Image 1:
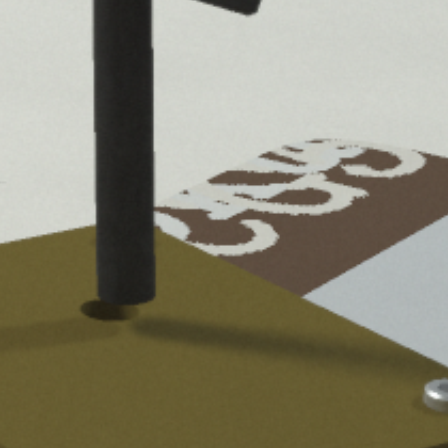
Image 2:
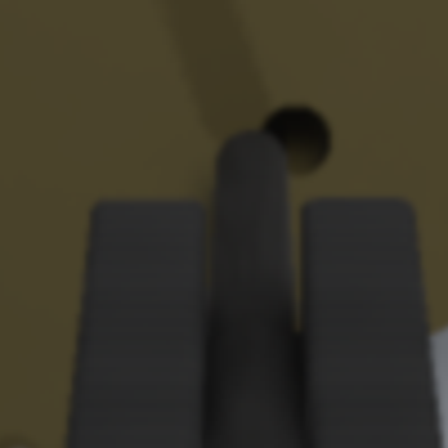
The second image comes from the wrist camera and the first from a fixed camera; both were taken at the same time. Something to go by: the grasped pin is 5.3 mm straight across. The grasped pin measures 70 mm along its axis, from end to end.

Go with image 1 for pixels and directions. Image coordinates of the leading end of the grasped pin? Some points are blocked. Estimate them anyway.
(126, 294)

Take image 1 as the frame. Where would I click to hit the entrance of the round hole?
(109, 310)

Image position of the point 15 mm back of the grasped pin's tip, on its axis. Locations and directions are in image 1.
(124, 137)

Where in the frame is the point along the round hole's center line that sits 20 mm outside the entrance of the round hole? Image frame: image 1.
(115, 103)

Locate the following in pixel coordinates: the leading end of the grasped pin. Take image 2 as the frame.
(251, 166)

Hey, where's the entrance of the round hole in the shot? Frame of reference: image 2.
(295, 140)

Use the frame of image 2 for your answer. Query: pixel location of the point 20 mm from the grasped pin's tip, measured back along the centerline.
(252, 260)

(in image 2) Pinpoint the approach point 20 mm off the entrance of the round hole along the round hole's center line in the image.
(302, 241)

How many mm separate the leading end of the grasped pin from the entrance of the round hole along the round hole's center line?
3 mm

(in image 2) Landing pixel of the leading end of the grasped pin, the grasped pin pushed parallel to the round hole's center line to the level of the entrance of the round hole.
(251, 153)

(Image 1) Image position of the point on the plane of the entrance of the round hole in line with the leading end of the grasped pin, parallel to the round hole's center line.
(125, 323)

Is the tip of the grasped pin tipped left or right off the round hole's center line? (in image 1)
right

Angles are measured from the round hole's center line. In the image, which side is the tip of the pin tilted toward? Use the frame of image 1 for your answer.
Right

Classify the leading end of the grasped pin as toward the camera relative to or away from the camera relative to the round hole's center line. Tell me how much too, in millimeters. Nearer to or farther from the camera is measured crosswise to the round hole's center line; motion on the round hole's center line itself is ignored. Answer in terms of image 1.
toward, 3 mm

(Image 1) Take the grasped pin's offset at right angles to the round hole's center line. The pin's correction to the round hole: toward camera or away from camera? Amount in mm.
Away from camera, 3 mm.

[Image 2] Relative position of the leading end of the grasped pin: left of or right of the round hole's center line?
left

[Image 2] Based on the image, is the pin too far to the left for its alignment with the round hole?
Yes

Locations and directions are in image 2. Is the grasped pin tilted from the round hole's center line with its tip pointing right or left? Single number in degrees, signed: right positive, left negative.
0
